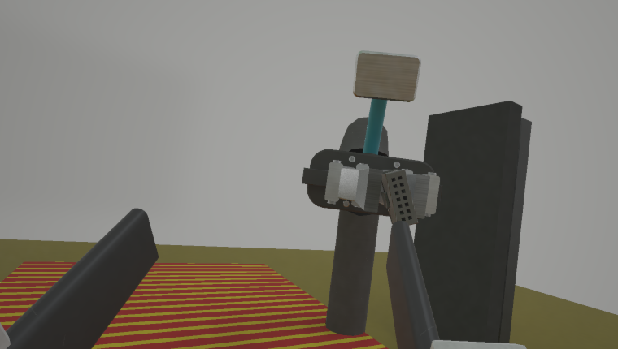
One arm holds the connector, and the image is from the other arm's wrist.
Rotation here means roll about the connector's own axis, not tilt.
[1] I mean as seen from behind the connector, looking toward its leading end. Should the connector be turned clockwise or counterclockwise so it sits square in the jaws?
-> Counterclockwise
